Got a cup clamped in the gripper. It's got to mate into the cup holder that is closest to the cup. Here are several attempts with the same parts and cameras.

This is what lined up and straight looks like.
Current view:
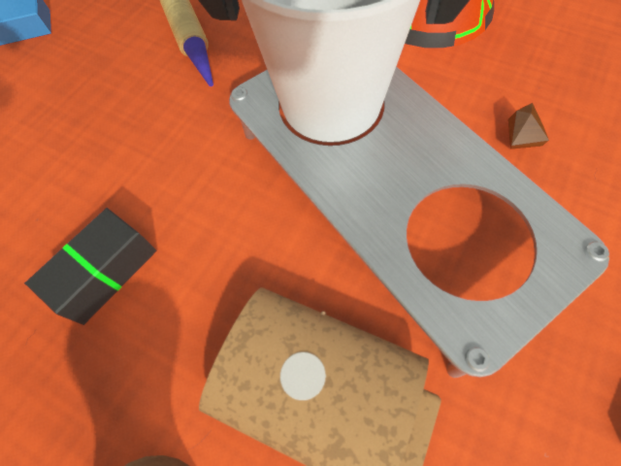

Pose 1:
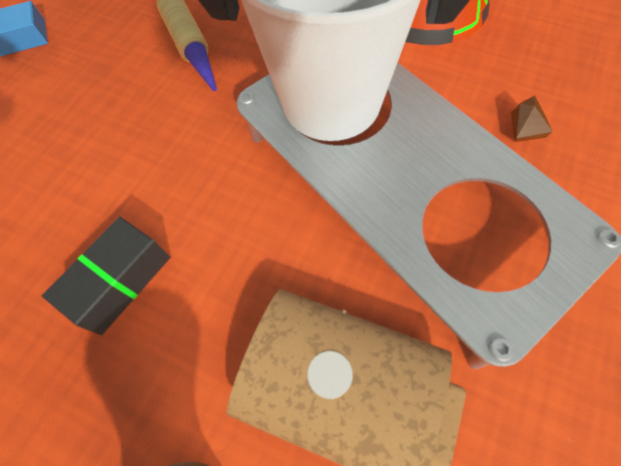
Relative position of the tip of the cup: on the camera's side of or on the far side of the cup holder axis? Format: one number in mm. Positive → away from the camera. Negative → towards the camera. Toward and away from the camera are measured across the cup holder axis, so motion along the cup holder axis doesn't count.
-0.1
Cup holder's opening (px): (338, 102)
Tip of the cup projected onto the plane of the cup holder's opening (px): (331, 103)
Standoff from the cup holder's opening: 1.4 mm
